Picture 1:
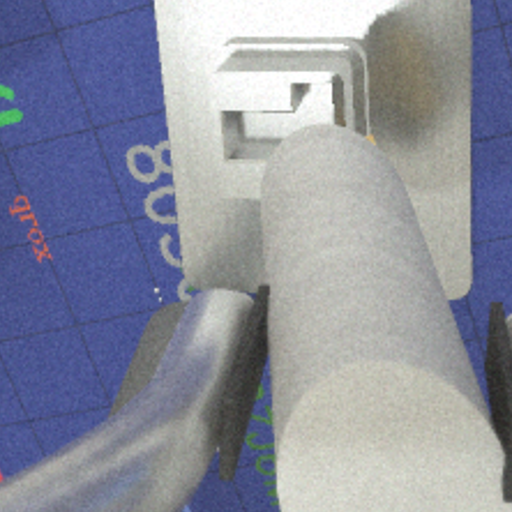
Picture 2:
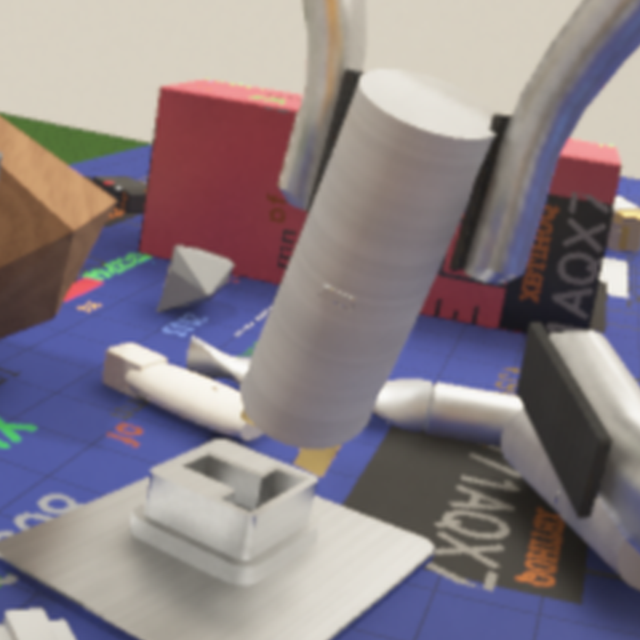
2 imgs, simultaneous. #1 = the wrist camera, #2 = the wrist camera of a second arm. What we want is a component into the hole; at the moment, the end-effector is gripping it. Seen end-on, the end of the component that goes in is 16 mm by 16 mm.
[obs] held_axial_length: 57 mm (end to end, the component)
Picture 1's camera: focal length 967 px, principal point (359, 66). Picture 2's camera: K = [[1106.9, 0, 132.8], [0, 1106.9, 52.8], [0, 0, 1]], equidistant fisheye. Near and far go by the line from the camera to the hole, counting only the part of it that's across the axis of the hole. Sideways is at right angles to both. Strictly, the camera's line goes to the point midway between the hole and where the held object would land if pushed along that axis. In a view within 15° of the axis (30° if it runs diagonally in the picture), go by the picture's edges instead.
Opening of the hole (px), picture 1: (279, 137)
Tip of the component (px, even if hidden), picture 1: (334, 198)
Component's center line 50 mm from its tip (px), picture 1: (387, 447)
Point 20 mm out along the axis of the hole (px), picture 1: (247, 192)
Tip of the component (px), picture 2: (290, 432)
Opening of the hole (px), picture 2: (235, 475)
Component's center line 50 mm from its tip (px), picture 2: (414, 144)
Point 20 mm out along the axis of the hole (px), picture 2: (254, 365)
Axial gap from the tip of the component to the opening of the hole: 13.1 mm
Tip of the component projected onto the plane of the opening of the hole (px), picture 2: (276, 505)
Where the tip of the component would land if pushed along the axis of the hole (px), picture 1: (348, 162)
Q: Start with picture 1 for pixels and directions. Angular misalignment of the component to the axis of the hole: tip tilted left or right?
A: Left
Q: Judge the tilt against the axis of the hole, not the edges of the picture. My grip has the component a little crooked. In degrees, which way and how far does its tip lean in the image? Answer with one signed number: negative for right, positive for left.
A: 15°
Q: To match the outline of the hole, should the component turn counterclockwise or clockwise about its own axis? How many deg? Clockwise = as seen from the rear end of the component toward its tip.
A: Clockwise, 15 degrees
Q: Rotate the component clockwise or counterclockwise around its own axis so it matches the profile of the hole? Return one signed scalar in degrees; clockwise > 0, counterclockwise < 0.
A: +15
